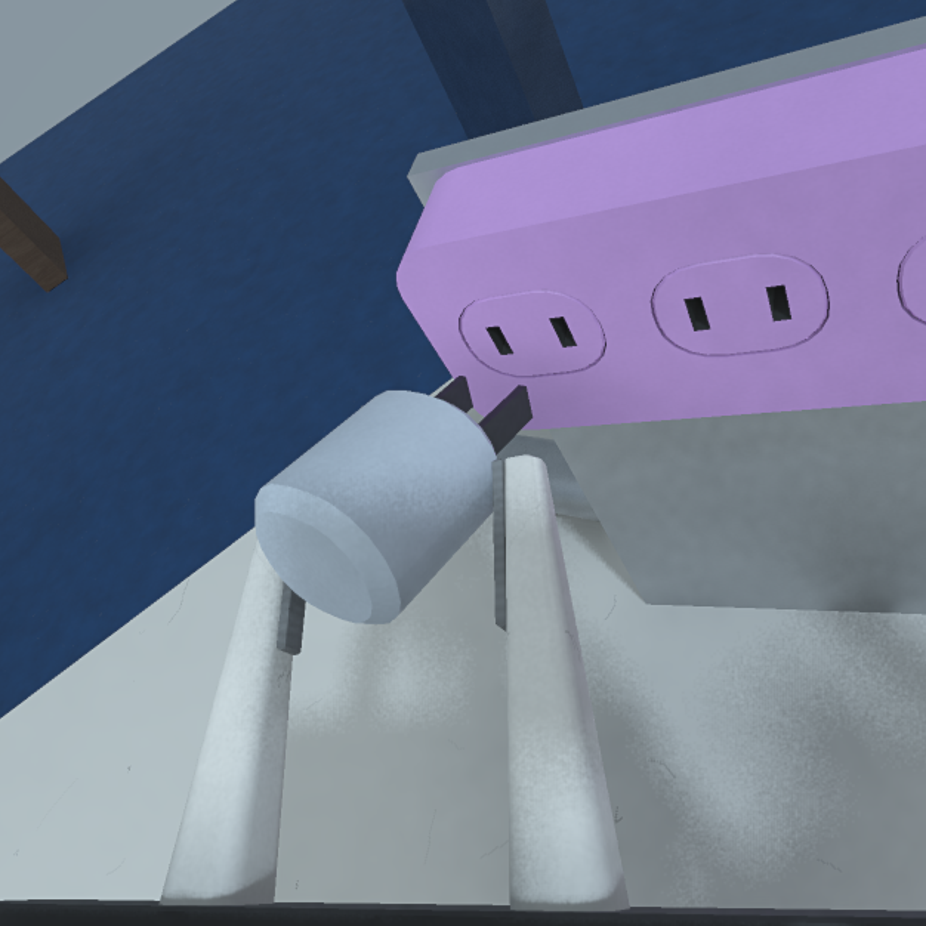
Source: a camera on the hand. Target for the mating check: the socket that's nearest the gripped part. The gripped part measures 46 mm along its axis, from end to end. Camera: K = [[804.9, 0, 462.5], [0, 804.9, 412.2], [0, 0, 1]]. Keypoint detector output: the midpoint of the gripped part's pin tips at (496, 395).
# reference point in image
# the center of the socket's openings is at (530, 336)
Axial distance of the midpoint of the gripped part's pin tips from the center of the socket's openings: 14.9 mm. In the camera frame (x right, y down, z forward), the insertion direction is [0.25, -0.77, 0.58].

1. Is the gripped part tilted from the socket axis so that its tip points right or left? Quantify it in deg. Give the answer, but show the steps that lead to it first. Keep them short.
Tip at (496, 395)
30 mm back along its center line: (386, 497)
If it were straight, that would be at (452, 545)
The difference has a component of 75.9 px left
At about 6.62 px/mm, that's 75.9 / 6.62 = 11.5 mm
Its tail end leans asin(11.5 / 30) = 23° that way, so its tip points right
Answer: 23° right
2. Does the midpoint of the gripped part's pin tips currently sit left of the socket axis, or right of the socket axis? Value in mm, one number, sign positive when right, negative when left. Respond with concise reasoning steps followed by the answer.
Tip at (496, 395), socket at (530, 336)
Gap along the axis ≈ 14.9 mm
Pushed straight in, it lands at (514, 333)
Its miss has a component of 16.6 px left
Scale that way ≈ 5.45 px/mm
Offset = 16.6 / 5.45 = 3.0 mm
Answer: -3.0
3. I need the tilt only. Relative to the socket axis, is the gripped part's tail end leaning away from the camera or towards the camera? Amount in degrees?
8° towards
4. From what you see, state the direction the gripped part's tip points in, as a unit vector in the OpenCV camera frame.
[0.58, -0.53, 0.63]
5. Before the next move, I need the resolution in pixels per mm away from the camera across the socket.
3.7
